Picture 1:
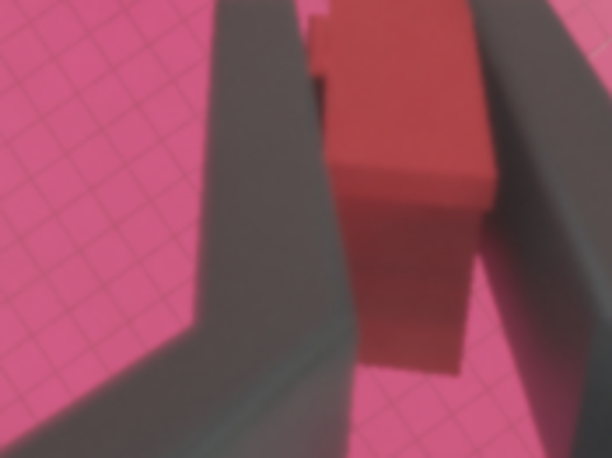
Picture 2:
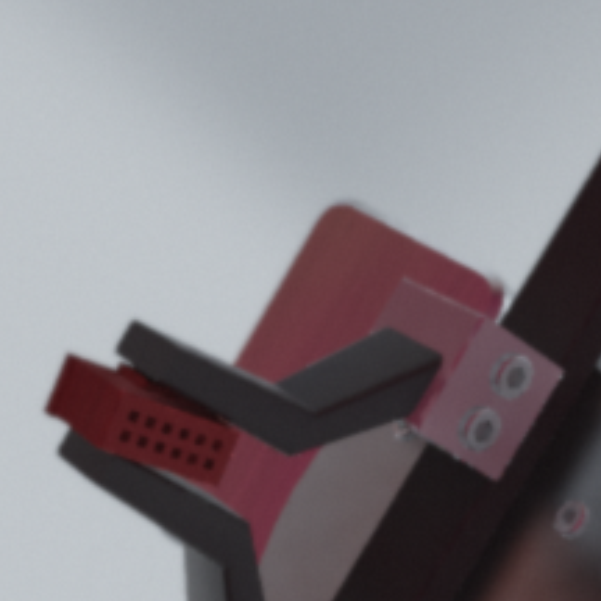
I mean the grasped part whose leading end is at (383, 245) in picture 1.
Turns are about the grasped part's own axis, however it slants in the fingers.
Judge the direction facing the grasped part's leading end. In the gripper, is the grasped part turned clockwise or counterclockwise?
Counterclockwise
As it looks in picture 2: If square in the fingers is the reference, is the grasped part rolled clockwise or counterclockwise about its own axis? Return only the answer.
Counterclockwise
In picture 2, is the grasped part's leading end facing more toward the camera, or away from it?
Toward
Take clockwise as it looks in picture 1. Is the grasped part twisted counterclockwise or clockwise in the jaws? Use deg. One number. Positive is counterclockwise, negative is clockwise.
-9
